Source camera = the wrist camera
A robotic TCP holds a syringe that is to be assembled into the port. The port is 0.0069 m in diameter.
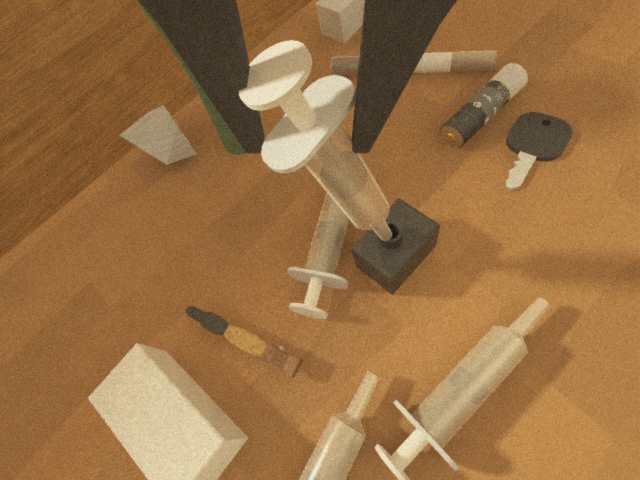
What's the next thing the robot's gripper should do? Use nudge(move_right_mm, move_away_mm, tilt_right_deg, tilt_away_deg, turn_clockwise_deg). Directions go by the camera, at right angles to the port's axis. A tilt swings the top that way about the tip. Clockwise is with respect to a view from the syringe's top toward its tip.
nudge(1.6, 1.8, 14, 1, 0)
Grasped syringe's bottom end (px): (385, 235)
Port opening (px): (389, 231)
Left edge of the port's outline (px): (380, 232)
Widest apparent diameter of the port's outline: 18 px
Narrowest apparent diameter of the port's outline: 16 px
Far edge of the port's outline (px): (389, 223)
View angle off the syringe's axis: 29 deg
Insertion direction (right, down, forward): [0.20, 0.43, 0.88]
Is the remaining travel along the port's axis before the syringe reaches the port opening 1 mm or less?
Yes
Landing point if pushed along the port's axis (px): (385, 235)
